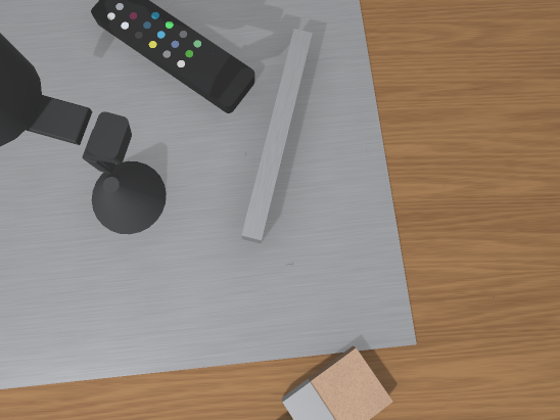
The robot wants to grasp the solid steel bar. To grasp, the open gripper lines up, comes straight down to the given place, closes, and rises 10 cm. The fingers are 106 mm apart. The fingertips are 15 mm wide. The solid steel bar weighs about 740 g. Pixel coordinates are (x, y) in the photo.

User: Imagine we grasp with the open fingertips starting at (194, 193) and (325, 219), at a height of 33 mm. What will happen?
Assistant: The fingers miss it, and close on air.
